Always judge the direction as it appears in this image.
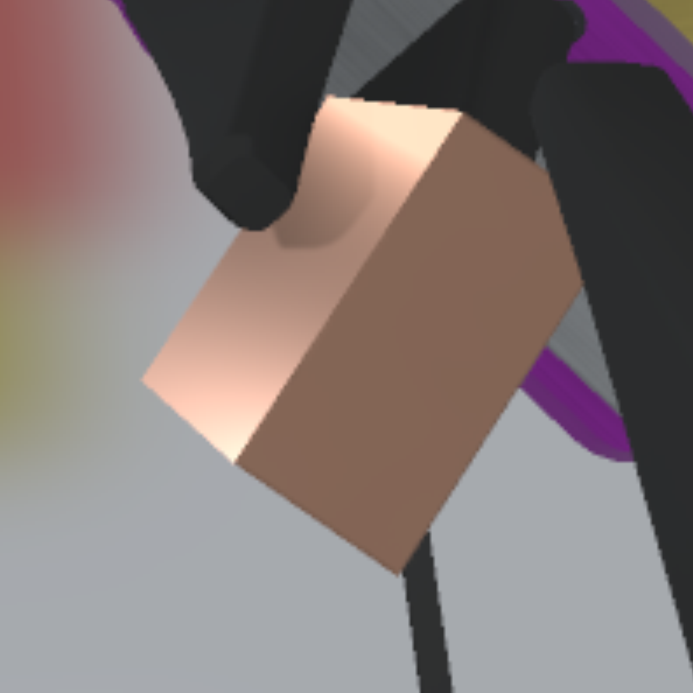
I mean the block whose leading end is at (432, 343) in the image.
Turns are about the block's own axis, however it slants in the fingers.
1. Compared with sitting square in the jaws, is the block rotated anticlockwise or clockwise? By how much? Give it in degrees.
Anticlockwise, 8.4 degrees
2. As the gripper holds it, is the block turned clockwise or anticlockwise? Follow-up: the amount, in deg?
Anticlockwise, 8.4 degrees
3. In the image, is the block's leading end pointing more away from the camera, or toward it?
Toward
